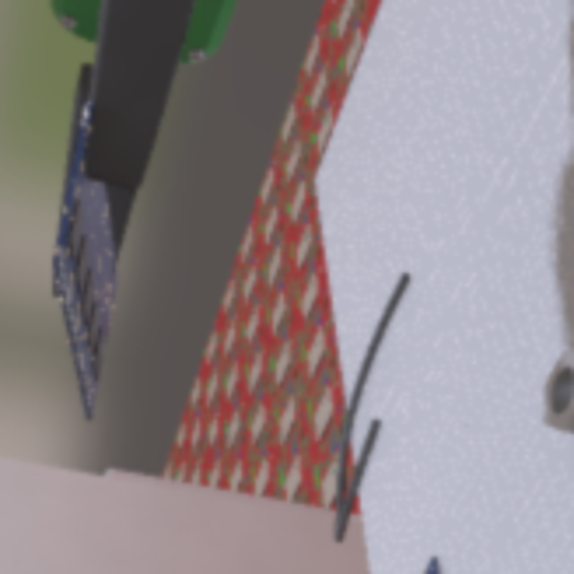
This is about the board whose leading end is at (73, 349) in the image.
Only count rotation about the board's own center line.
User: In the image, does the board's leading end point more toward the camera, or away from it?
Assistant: Toward

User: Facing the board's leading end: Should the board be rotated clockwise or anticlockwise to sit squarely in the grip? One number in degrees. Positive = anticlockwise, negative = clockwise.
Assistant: -16

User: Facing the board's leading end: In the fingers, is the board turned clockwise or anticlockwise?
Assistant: Anticlockwise

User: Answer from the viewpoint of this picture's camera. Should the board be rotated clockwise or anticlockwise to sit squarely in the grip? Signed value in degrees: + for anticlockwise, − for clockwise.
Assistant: -16
